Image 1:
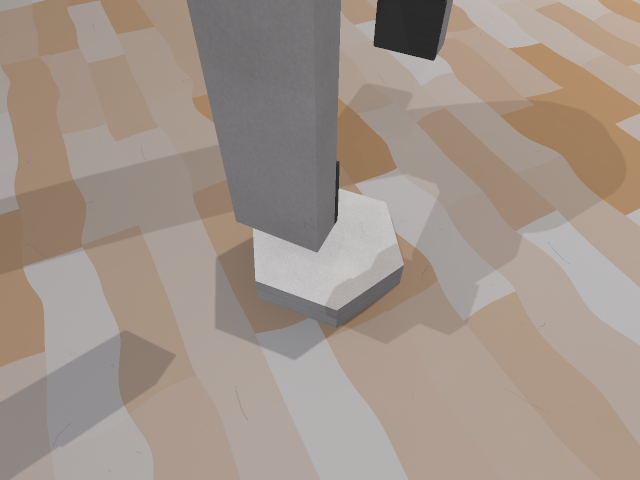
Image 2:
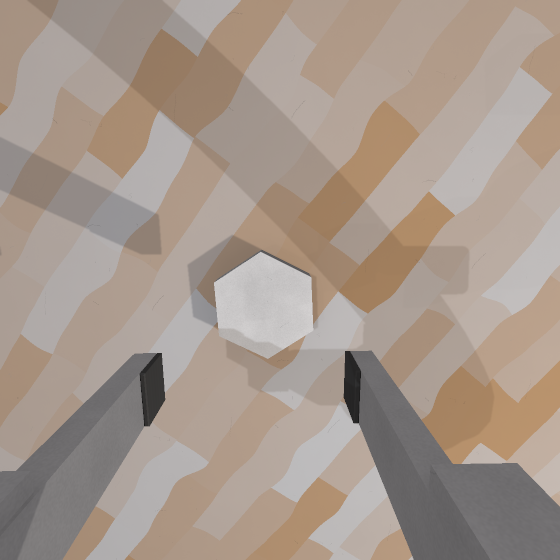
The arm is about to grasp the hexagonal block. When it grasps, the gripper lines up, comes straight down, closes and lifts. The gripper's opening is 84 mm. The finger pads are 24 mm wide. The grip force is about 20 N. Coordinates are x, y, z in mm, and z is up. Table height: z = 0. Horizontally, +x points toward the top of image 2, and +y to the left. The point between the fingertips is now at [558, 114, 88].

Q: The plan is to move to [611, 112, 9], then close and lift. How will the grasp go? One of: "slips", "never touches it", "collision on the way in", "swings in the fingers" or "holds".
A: slips

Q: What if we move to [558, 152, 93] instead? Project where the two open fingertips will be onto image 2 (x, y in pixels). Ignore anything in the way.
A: [73, 382] and [261, 380]

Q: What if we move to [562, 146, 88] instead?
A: [92, 370] and [274, 368]

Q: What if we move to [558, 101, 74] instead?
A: [197, 364] and [362, 362]

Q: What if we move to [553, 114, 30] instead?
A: [193, 341] and [325, 340]

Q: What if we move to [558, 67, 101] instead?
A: [262, 390] and [457, 387]

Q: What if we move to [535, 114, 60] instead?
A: [182, 391] and [332, 389]

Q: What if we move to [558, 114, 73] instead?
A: [173, 362] and [338, 360]
